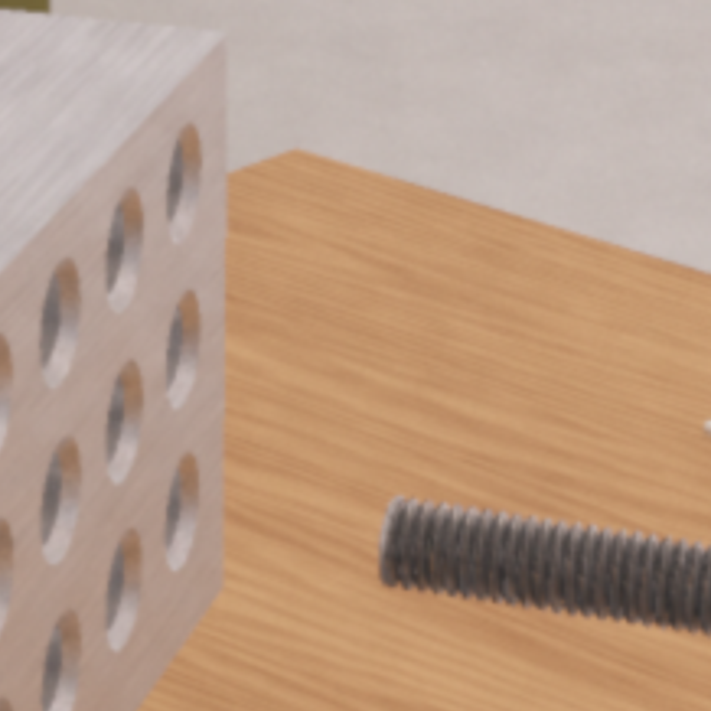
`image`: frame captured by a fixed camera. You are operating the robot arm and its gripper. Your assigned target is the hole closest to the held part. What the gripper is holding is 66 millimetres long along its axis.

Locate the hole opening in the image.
(61, 499)
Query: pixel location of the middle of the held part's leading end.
(389, 540)
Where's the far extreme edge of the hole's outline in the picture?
(74, 501)
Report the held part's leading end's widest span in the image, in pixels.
92 px
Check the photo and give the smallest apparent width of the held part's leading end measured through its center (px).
21 px
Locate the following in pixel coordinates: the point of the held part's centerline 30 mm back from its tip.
(622, 576)
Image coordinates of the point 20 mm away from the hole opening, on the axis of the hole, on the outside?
(211, 518)
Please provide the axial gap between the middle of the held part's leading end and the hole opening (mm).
43.2 mm
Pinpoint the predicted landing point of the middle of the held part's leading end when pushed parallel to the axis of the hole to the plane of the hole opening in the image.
(61, 500)
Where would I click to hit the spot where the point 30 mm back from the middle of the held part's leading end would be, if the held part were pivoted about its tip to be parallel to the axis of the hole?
(623, 569)
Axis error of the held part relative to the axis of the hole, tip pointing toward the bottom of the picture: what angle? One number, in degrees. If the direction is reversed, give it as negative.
-2
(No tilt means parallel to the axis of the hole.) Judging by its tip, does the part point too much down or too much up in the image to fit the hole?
up
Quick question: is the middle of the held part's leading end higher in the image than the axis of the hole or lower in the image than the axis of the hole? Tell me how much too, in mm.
lower, 0.1 mm
